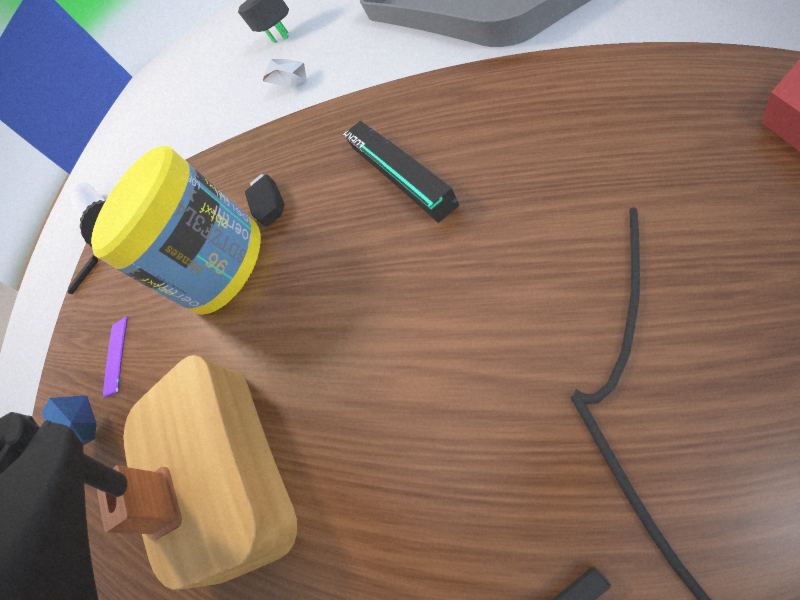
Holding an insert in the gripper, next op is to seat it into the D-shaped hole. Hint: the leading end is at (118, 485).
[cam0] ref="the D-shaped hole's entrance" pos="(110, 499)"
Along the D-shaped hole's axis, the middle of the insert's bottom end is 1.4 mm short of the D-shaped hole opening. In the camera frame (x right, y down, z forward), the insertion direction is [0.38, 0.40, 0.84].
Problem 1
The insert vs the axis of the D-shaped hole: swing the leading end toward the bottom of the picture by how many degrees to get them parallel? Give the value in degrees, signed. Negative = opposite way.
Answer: -10
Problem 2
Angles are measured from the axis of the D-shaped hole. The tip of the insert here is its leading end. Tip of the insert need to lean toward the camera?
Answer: Yes
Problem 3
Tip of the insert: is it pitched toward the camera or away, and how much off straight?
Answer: Away, 22°
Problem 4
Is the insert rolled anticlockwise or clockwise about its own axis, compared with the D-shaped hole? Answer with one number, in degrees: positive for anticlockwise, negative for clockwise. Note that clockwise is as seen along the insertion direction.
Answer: -27
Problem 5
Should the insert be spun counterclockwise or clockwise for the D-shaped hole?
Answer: Counterclockwise
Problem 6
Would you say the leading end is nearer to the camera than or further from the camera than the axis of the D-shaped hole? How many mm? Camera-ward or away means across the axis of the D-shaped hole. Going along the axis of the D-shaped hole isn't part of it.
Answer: 8.1 mm nearer
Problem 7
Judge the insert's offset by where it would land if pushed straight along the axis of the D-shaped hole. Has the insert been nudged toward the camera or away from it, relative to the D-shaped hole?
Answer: Toward it
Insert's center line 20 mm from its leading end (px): (72, 462)
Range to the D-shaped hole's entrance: 13.0 cm
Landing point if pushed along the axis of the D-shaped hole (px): (123, 485)
